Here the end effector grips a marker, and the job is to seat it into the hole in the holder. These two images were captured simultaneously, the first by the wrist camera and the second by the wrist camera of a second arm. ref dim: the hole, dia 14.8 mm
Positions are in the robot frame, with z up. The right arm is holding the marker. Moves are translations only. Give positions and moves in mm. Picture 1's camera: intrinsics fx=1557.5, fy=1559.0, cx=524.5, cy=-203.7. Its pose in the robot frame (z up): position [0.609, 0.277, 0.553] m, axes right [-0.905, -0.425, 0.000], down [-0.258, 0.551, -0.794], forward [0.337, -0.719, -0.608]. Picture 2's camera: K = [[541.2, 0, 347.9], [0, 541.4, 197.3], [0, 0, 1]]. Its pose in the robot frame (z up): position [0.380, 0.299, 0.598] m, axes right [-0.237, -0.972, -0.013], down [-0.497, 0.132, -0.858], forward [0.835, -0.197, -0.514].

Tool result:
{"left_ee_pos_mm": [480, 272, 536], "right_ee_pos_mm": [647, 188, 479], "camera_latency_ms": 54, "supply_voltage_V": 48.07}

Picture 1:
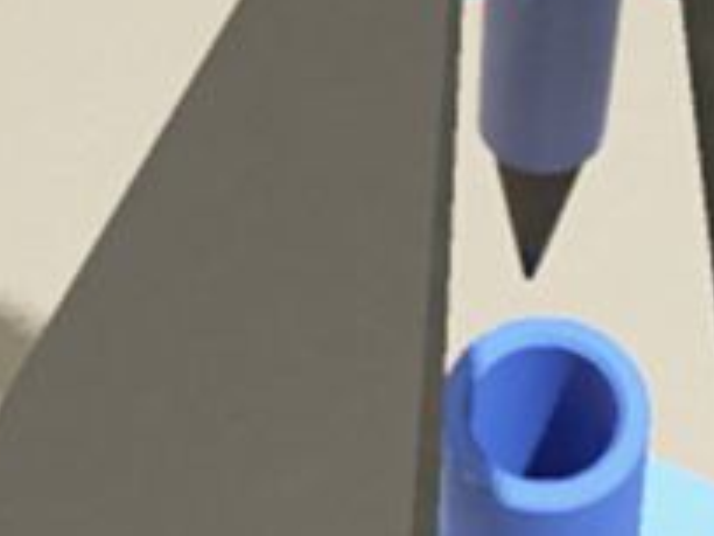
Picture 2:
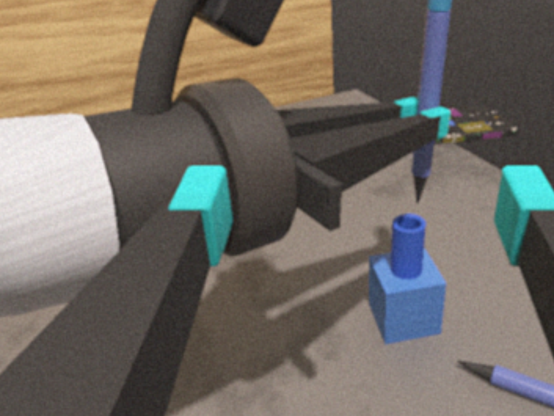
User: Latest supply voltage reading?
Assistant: 48.07 V

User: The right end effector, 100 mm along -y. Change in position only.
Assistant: [0, -100, 0]
